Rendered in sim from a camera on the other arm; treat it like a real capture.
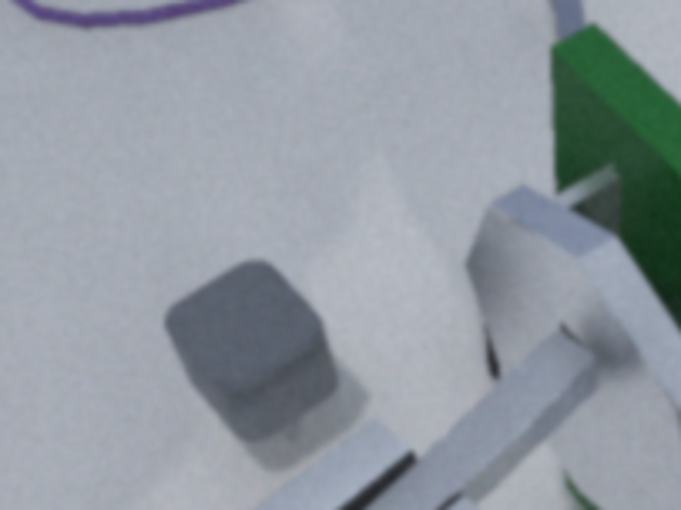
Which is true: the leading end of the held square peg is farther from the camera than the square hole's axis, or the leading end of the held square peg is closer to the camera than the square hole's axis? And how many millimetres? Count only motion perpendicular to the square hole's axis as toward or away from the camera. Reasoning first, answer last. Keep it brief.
Leading end at (577, 359), square hole at (577, 354)
Gap along the axis ≈ 2.0 mm
Pushed straight in, it lands at (588, 352)
Its miss has a component of 10.3 px closer to the camera
Scale that way ≈ 2.16 px/mm
Offset = 10.3 / 2.16 = 4.8 mm
So: closer, 4.8 mm
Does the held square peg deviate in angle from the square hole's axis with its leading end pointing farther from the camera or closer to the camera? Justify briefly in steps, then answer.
If it were straight, the held square peg would be seen about 70° from end-on
It's seen about 66° from end-on
Its rear end leans 70 - 66 = 4° closer to the camera, so its leading end points farther from the camera
So: farther
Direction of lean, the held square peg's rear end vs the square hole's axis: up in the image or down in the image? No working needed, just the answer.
down
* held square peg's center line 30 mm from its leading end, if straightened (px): (419, 457)
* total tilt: 12 deg
